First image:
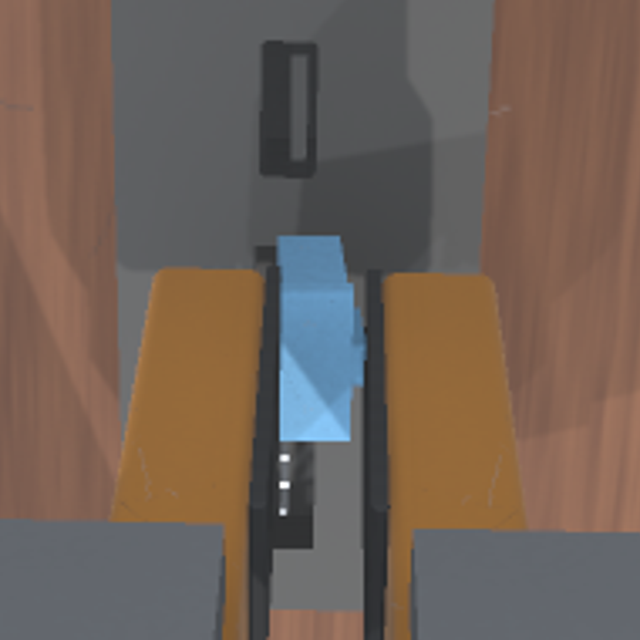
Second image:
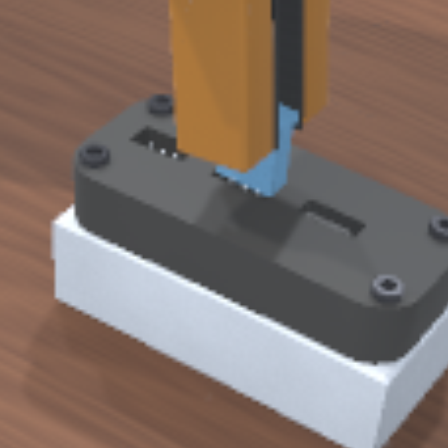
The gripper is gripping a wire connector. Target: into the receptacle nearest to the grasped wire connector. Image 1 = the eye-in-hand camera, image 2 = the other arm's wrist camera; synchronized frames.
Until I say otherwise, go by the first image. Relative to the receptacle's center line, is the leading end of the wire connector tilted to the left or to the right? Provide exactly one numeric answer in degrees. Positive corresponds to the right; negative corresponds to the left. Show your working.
Leading end at (307, 296)
10 mm back along its center line: (312, 335)
If it were straight, that would be at (306, 338)
The difference has a component of 6.1 px to the right
At about 11.46 px/mm, that's 6.1 / 11.46 = 0.5 mm
Its tail end leans asin(0.5 / 10) = 3° that way, so its leading end points to the left
Answer: -3
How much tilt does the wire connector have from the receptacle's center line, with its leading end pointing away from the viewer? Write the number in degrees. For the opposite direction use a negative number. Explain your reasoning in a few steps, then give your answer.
If it were straight, the wire connector would be seen about 22° from end-on
It's seen about 20° from end-on
Its tail end leans 22 - 20 = 2° toward the viewer, so its leading end points away from the viewer
Answer: 2
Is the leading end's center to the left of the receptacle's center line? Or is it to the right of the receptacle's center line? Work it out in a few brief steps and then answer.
Leading end at (307, 296), receptacle at (285, 309)
Gap along the axis ≈ 2.5 mm
Pushed straight in, it lands at (308, 286)
Its miss has a component of 21.0 px to the right
Scale that way ≈ 10.73 px/mm
Offset = 21.0 / 10.73 = 2.0 mm
Answer: right
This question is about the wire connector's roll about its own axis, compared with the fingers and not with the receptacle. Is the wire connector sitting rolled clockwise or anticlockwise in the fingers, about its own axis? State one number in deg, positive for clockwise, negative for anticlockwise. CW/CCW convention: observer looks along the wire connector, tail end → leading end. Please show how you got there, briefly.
Across its leading end, its midline runs from (277, 296) to (337, 296)
Square in the fingers, that would run from (277, 296) to (337, 296)
So it's rolled about 0°
Answer: 0
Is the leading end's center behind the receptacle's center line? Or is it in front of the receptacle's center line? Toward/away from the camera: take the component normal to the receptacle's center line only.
in front
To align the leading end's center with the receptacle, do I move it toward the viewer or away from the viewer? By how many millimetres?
2.4 mm away
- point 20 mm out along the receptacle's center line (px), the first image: (280, 397)
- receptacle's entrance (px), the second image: (245, 179)
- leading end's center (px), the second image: (251, 178)
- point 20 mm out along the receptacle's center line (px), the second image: (253, 93)
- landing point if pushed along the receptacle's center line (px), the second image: (250, 188)
